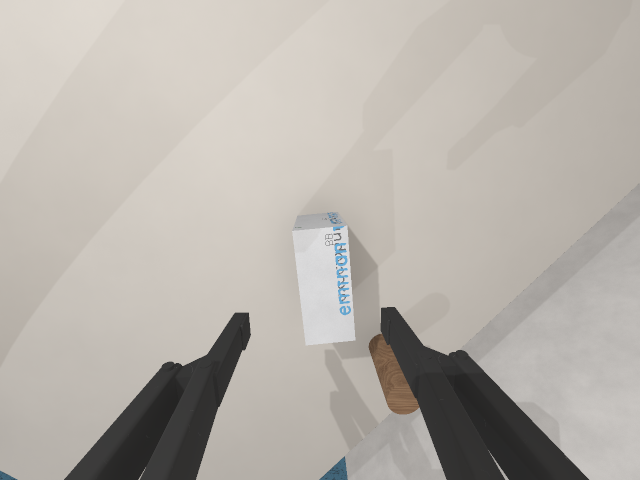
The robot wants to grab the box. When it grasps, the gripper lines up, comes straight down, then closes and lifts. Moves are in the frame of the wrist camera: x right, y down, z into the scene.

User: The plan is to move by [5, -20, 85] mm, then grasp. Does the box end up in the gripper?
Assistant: Yes.

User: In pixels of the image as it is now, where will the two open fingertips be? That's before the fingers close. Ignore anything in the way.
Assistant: [280, 272] and [365, 269]

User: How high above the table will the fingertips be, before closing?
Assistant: 38 mm
